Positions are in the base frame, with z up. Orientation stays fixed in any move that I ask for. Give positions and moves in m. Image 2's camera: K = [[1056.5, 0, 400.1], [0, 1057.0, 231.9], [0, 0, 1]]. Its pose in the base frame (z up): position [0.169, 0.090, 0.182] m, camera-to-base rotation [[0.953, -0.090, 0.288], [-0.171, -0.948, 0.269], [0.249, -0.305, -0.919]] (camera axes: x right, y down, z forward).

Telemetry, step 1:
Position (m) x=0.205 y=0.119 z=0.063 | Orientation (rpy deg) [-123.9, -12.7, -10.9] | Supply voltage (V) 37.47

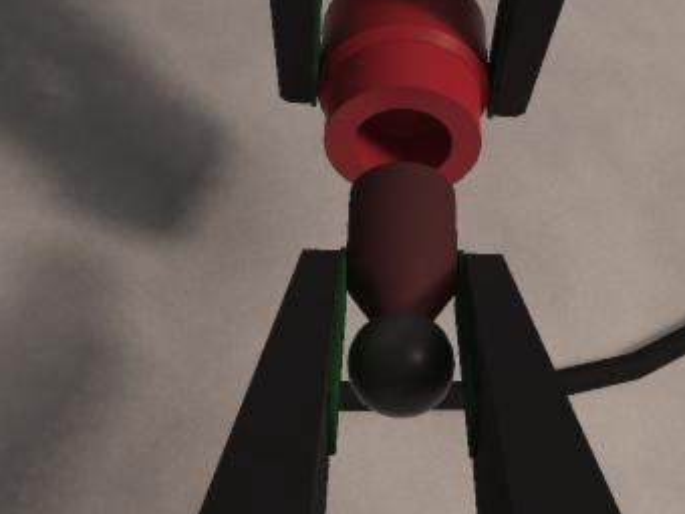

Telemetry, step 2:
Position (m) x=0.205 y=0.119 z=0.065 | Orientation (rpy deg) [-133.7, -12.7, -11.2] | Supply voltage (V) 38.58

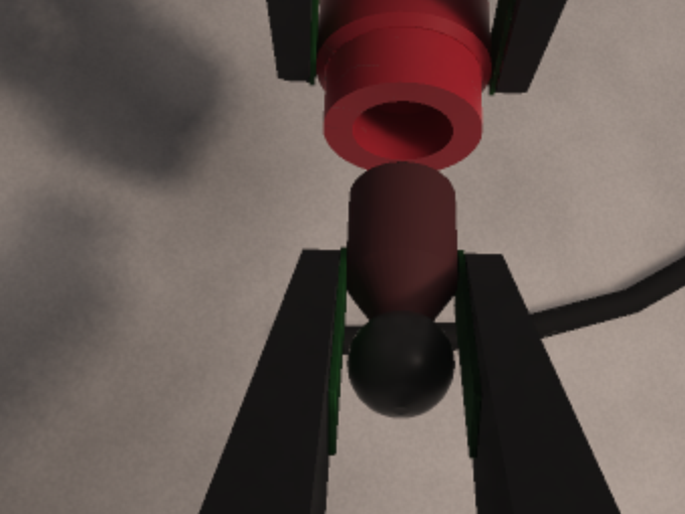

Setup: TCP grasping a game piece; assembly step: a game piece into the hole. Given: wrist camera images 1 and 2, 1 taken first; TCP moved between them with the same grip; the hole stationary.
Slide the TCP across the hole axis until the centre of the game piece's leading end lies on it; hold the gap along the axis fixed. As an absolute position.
x=0.206 y=0.118 z=0.062
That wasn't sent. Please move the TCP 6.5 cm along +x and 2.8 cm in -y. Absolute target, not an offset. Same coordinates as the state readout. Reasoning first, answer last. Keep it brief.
Now at x=0.205 y=0.119 z=0.065
Move by x=0.065 y=-0.028 z=0.000
x: 0.205 + 0.065 = 0.270
y: 0.119 - 0.028 = 0.091
z: 0.065 + 0.000 = 0.065
=> x=0.270 y=0.091 z=0.065
